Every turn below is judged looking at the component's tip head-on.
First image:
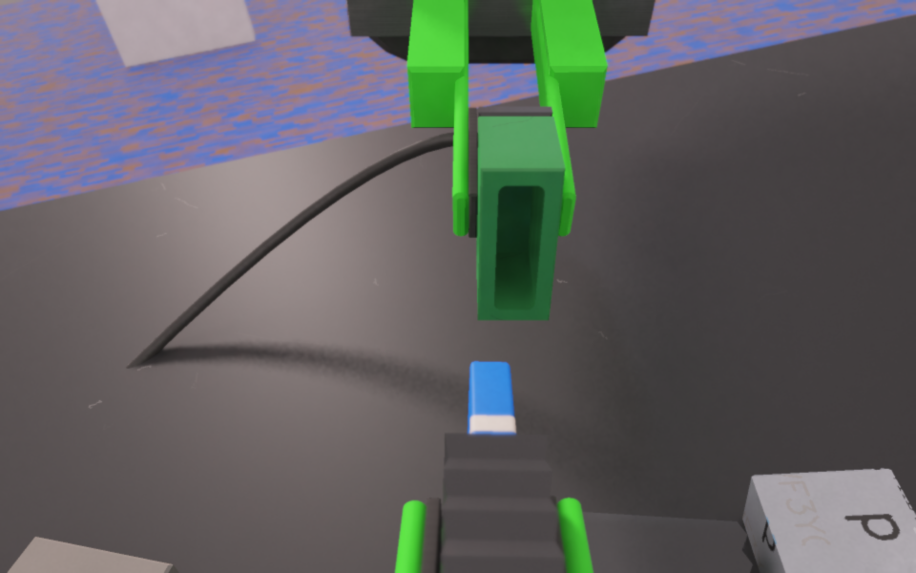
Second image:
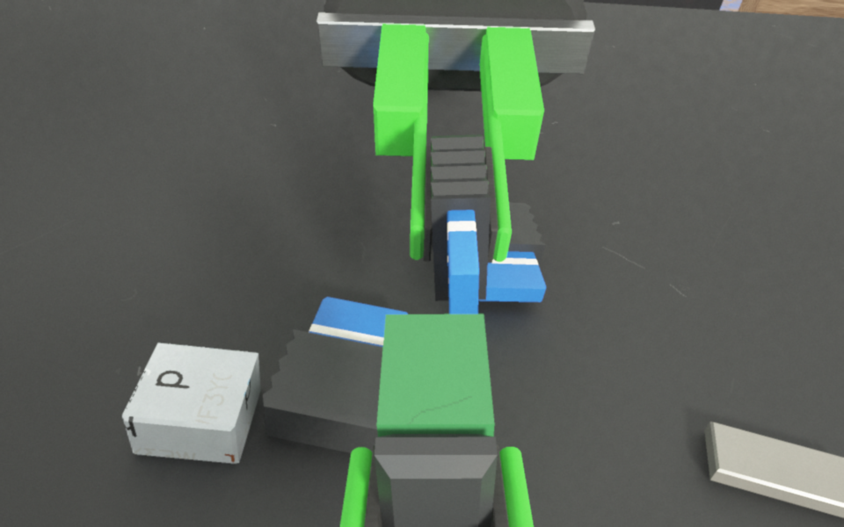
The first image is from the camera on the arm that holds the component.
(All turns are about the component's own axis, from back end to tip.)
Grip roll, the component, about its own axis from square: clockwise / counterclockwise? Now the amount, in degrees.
Counterclockwise, 4 deg
